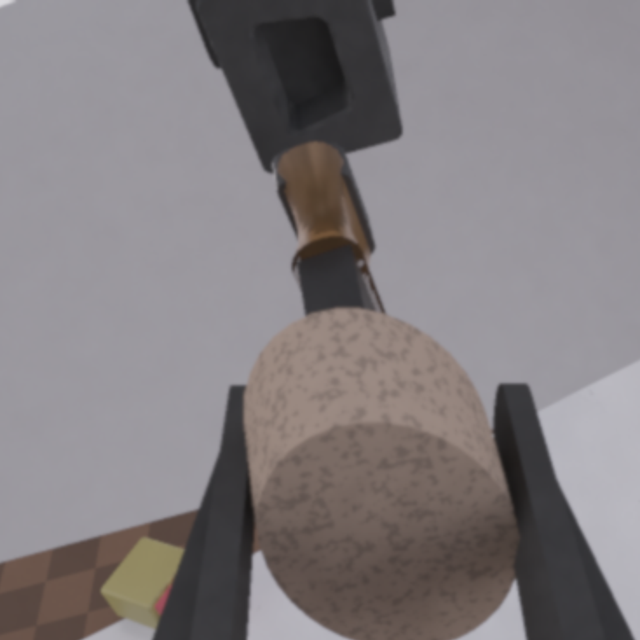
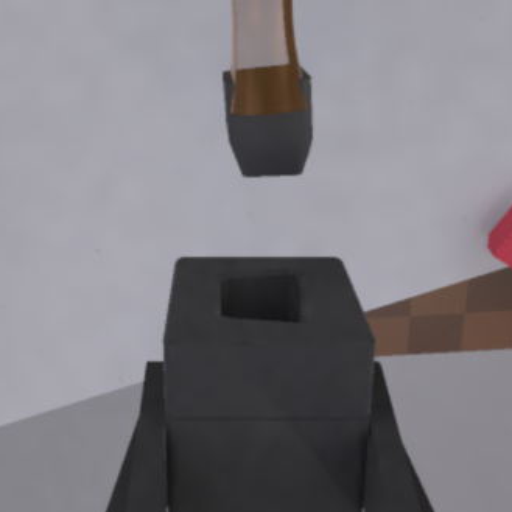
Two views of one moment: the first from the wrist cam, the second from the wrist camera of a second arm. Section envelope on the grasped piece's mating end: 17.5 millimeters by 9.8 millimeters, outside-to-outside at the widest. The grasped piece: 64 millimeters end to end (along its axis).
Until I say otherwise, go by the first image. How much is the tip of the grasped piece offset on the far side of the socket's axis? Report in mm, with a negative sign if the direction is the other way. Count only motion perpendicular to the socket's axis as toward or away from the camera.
8

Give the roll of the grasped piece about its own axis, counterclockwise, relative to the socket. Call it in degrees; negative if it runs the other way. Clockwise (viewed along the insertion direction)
1.1

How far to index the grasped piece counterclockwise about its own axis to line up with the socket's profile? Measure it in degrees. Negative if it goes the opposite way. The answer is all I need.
-1.1

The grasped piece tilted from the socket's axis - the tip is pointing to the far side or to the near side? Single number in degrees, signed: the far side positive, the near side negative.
1.2

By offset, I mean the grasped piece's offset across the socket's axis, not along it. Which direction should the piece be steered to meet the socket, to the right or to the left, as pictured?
It should be steered to the left.

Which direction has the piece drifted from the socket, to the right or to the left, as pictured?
It has drifted to the right.

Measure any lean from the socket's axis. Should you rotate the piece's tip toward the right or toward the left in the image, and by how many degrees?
Toward the right, 4.4°

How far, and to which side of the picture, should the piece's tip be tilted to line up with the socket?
4.4° to the right
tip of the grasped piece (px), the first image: [320, 177]
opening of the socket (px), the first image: [305, 74]
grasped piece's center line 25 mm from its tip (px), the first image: [343, 292]
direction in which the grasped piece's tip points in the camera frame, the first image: [-0.12, -0.73, 0.68]
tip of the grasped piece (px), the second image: [269, 166]
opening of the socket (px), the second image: [263, 293]
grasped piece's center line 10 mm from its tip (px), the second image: [264, 82]
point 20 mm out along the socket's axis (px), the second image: [267, 125]
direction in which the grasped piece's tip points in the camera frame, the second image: [0.08, 0.91, 0.40]
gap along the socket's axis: 14 mm
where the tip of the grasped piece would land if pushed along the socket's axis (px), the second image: [267, 271]
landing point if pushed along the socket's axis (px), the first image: [316, 123]
